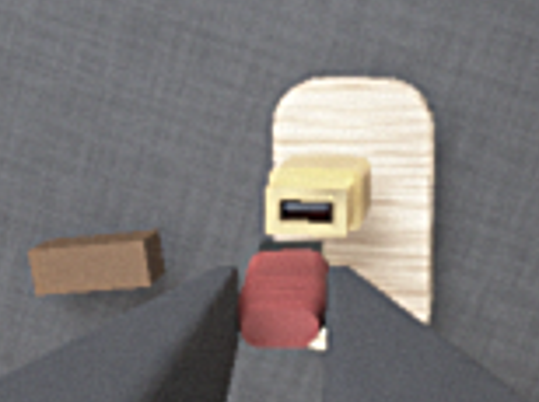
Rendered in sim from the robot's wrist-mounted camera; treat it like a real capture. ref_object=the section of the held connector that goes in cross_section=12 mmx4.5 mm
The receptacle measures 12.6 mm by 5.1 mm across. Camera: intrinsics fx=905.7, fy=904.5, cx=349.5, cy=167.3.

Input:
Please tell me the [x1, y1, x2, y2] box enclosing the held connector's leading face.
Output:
[260, 238, 323, 262]
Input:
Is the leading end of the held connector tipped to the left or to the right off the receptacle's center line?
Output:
left
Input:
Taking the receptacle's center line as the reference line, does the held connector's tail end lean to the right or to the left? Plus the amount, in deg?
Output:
right, 8.5°
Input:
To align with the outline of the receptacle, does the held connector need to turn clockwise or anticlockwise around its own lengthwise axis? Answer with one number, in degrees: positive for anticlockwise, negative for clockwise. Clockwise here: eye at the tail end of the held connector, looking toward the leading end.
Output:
+0.1
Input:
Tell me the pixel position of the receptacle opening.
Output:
(306, 211)
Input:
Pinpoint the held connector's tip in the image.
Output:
(292, 250)
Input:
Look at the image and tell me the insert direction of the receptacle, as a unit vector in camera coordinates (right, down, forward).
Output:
[0.13, -0.18, 0.98]
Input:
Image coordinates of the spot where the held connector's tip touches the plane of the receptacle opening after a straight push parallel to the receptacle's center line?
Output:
(317, 216)
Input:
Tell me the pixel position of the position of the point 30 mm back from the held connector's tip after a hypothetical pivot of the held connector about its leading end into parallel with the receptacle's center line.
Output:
(255, 300)
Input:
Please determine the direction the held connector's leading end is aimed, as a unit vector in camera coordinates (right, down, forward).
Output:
[-0.01, -0.20, 0.98]
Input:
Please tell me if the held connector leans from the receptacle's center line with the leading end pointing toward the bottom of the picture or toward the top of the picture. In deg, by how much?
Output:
up, 1.4°
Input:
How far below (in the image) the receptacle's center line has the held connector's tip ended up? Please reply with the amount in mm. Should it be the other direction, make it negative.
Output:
+1.0
